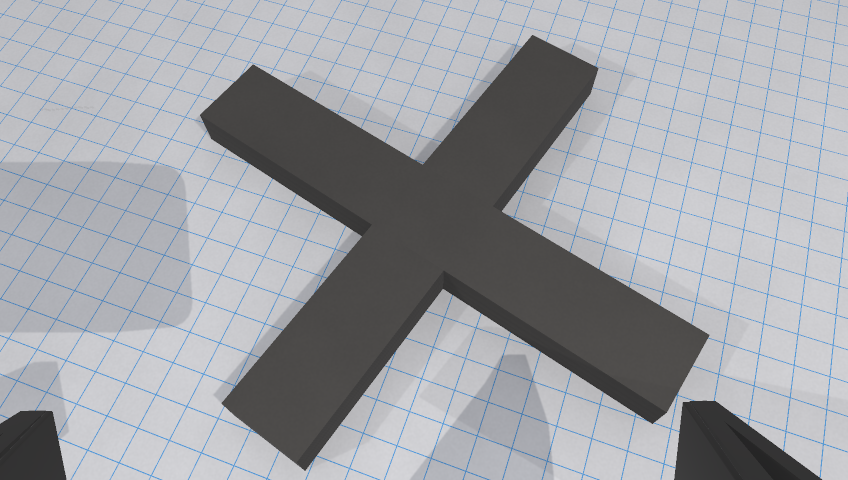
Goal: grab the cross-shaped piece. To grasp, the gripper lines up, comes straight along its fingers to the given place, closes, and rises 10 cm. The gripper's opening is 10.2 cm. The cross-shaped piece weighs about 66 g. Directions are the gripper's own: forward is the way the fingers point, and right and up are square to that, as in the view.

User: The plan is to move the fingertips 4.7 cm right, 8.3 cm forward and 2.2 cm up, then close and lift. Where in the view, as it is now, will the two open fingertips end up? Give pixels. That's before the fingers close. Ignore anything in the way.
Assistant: (373, 196) and (752, 190)

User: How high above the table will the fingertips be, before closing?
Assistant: 1.3 cm

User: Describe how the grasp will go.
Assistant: A finger hits the cross-shaped piece on the way in.

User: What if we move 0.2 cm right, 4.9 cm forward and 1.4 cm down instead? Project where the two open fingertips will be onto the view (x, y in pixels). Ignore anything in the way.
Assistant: (182, 381) and (610, 375)

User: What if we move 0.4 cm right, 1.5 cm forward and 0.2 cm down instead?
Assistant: (125, 411) and (670, 403)
